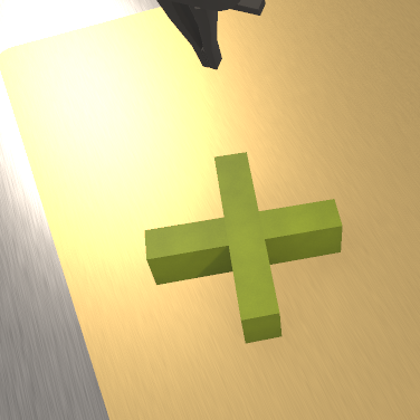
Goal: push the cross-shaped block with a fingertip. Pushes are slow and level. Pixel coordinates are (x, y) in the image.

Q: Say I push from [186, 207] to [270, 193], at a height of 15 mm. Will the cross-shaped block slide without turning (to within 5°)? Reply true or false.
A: false

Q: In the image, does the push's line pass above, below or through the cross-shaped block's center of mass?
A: Above it

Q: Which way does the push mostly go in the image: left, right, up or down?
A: right
